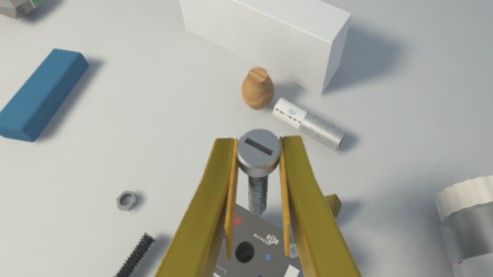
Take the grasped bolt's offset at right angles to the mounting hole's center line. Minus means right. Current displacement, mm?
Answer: -4.6 mm
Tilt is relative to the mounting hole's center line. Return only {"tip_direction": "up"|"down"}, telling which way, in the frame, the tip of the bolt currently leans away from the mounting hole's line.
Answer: {"tip_direction": "down"}
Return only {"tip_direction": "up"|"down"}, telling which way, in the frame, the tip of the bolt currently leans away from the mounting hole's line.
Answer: {"tip_direction": "down"}
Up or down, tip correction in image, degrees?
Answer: Up 3°
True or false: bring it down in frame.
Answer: True
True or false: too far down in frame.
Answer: False
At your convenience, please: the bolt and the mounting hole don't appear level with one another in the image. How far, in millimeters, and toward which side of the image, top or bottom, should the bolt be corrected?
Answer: Toward the bottom, 15.3 mm
